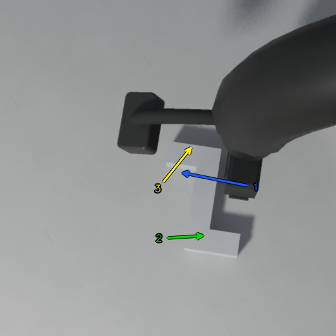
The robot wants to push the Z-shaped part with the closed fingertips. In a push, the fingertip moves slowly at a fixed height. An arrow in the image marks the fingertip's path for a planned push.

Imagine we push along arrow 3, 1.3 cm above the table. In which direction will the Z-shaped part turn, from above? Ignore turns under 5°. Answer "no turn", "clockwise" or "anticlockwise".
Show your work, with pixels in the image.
The push goes from [163, 181] to [190, 148].
In the image, it goes mostly up.
The center of mass is at [202, 199].
The push's line passes left of the center of mass.
Pushing up, left of the center of mass, turns it clockwise.
Answer: clockwise
